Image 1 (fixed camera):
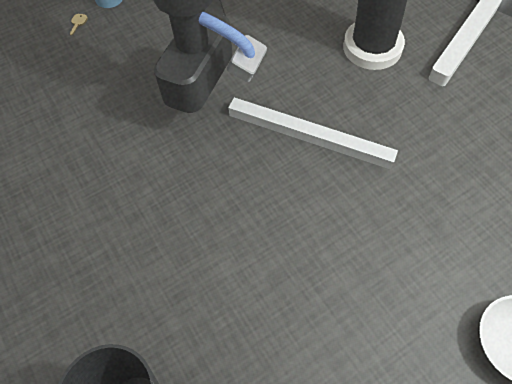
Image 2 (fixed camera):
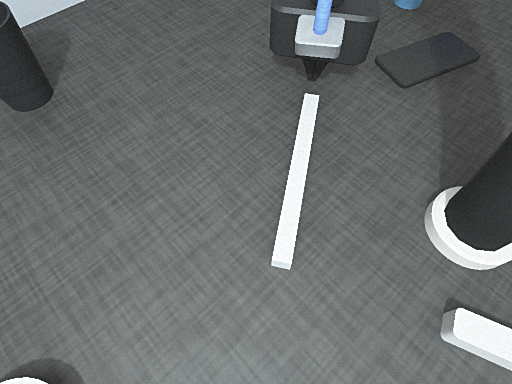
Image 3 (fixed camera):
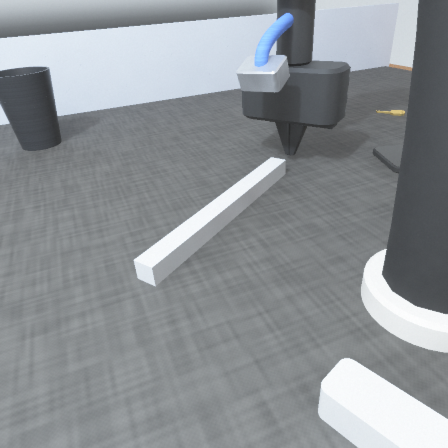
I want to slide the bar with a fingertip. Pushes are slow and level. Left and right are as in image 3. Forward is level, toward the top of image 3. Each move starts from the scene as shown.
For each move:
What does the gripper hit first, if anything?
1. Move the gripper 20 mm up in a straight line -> Nothing
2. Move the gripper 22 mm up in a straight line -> Nothing
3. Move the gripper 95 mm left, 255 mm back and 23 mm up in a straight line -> The bar
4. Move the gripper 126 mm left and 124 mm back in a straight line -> The bar
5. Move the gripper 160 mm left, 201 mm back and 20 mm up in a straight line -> The bar
